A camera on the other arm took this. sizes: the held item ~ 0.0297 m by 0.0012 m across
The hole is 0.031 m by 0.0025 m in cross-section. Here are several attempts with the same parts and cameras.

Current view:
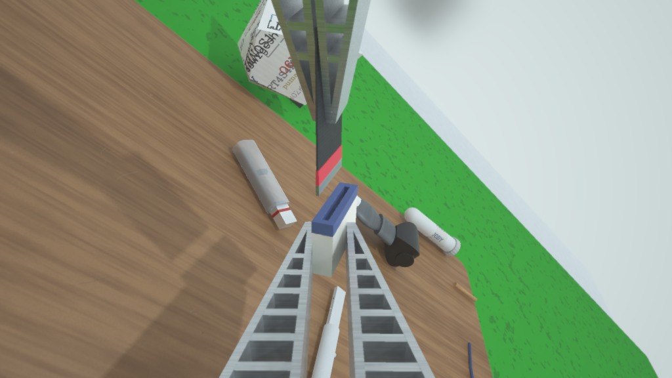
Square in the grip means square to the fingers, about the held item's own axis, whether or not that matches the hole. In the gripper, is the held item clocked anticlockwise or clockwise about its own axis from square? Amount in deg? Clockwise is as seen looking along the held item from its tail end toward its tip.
0°
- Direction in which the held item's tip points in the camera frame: [-0.01, 0.90, 0.44]

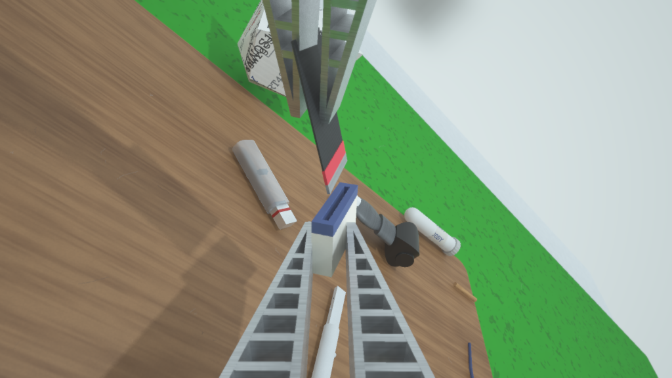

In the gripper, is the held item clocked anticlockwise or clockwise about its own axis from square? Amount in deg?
1° anticlockwise
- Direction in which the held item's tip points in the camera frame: [0.20, 0.87, 0.46]

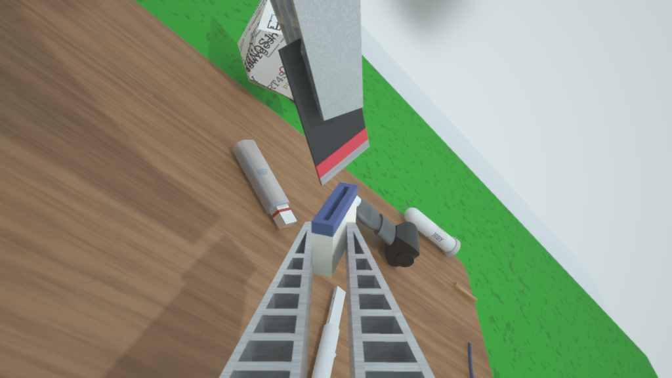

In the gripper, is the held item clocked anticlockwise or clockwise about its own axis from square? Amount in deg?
22° anticlockwise
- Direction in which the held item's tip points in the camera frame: [0.21, 0.73, 0.65]

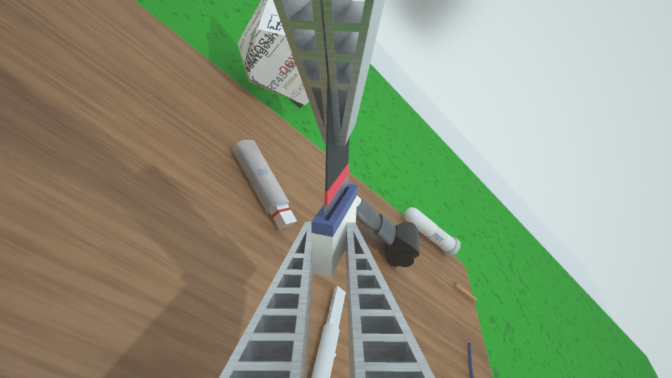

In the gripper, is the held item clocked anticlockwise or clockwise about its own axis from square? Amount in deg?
0°
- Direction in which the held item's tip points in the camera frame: [-0.03, 0.90, 0.44]

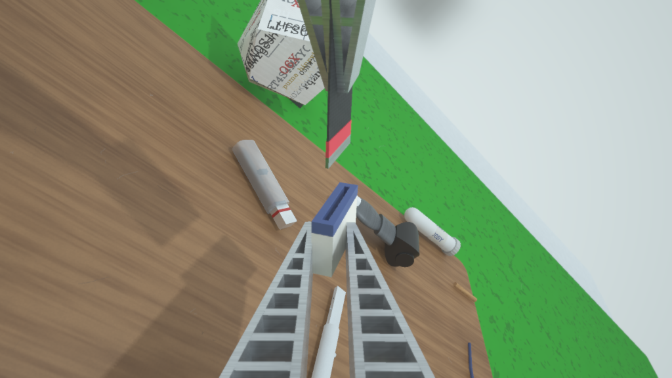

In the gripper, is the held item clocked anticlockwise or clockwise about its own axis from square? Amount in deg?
0°
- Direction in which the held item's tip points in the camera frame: [-0.03, 0.90, 0.44]

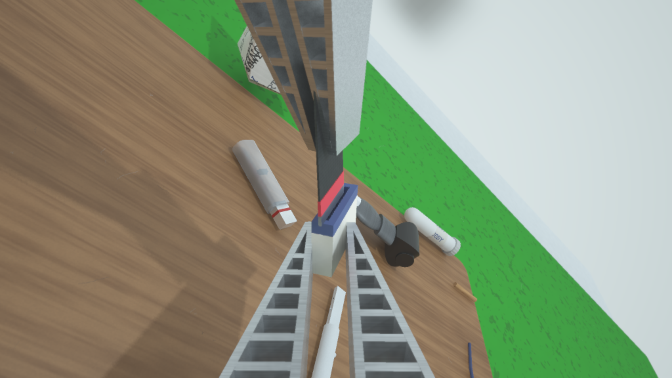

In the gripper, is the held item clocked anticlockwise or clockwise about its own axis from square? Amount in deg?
18° anticlockwise
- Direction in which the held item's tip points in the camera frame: [0.02, 0.91, 0.42]

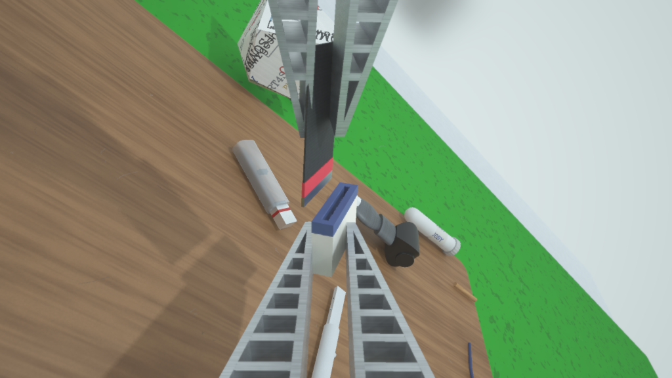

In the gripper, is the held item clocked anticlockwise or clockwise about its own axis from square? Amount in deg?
31° clockwise
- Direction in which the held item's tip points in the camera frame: [-0.07, 0.89, 0.44]

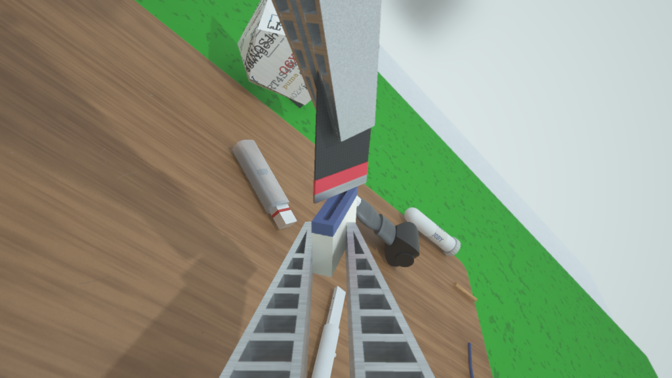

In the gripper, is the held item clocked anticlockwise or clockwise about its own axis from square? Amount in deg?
11° anticlockwise
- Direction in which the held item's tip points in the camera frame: [-0.05, 0.88, 0.47]
